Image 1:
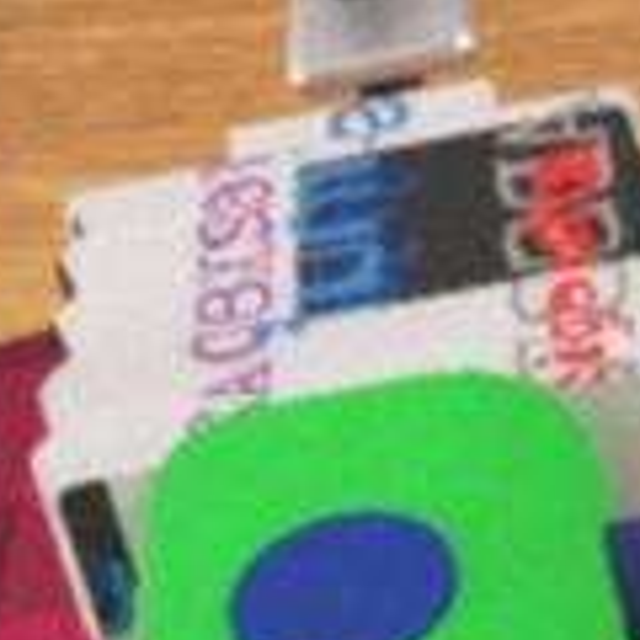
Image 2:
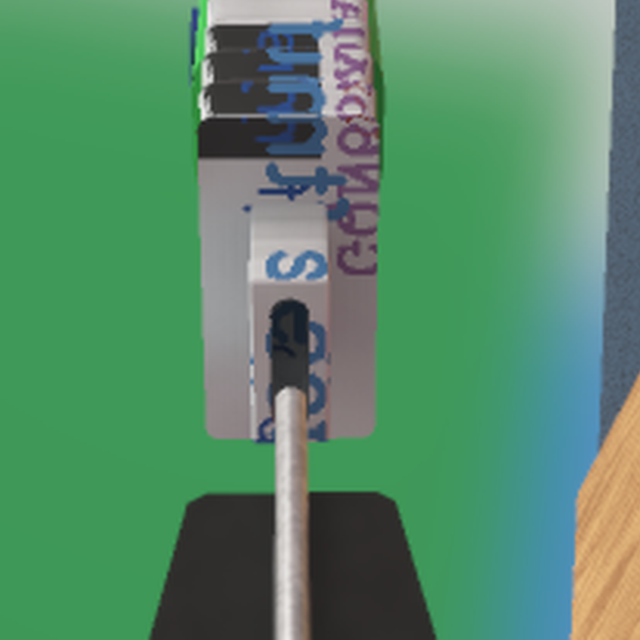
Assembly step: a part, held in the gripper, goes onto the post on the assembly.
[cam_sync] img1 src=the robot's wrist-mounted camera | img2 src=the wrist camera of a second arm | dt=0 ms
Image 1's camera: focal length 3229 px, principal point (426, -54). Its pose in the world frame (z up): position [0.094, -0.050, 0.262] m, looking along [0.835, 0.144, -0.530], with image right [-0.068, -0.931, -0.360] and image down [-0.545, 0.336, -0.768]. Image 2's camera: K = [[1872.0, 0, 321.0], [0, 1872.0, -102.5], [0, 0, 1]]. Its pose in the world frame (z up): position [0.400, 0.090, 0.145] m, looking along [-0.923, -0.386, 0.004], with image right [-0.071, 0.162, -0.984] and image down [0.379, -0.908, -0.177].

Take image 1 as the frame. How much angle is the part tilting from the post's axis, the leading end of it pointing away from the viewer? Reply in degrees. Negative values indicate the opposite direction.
0
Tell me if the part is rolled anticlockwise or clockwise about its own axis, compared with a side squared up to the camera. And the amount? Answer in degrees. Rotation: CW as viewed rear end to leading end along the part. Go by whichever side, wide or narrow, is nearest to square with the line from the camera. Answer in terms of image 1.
11° anticlockwise
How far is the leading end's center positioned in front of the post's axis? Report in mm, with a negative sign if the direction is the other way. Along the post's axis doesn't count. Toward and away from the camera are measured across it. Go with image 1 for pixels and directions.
-0.2
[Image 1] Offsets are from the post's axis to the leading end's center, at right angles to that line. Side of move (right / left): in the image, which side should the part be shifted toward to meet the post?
Right
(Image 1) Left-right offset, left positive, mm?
1.1 mm
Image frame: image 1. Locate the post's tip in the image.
(383, 70)
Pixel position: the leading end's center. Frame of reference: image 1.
(369, 146)
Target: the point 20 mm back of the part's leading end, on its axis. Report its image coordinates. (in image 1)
(375, 321)
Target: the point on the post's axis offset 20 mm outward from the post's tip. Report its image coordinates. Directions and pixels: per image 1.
(390, 231)
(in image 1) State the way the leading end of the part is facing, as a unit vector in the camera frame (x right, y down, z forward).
[-0.03, -0.47, 0.88]
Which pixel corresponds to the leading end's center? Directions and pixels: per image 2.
(289, 365)
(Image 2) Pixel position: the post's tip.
(291, 447)
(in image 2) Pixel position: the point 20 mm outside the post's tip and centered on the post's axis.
(289, 304)
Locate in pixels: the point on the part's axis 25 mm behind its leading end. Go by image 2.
(288, 209)
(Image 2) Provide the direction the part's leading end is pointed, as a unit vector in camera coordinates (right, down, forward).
[0.02, 0.40, -0.92]
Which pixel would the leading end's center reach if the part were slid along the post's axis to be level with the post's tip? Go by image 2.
(290, 436)
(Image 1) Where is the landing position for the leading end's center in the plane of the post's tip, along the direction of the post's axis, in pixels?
(367, 73)
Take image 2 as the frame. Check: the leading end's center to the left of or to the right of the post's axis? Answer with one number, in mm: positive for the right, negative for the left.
0.0
